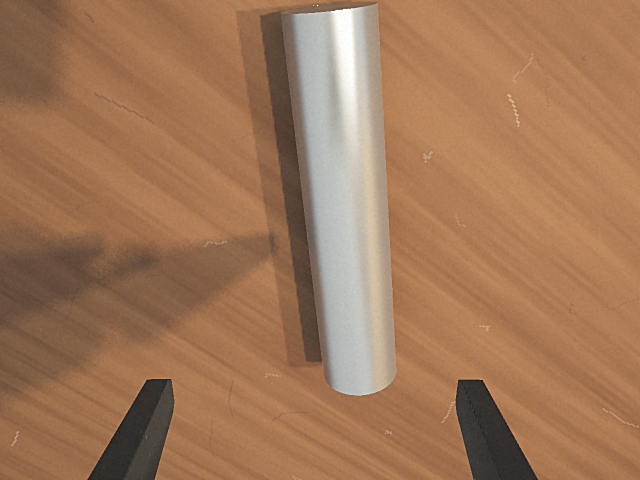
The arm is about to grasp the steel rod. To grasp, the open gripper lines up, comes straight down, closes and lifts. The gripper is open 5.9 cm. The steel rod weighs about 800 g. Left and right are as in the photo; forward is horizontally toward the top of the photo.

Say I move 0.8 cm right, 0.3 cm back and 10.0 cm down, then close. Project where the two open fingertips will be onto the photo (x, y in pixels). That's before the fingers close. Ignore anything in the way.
[259, 213] and [421, 213]

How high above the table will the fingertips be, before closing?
1.5 cm

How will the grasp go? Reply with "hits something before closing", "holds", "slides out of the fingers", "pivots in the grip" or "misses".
holds
